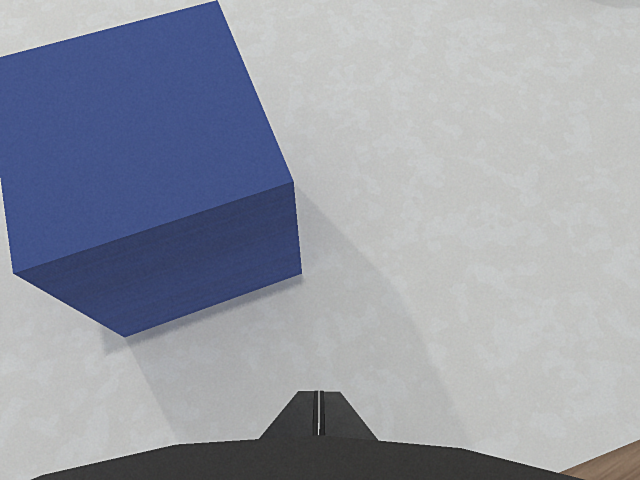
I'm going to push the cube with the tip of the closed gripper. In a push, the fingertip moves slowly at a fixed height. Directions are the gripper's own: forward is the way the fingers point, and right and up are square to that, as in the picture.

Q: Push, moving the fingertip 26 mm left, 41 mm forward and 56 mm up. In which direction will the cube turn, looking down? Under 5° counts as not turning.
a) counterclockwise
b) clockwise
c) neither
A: a

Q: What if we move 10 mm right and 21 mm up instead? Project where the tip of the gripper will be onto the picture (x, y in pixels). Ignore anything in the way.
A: (371, 302)

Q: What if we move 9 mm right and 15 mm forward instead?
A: (358, 365)
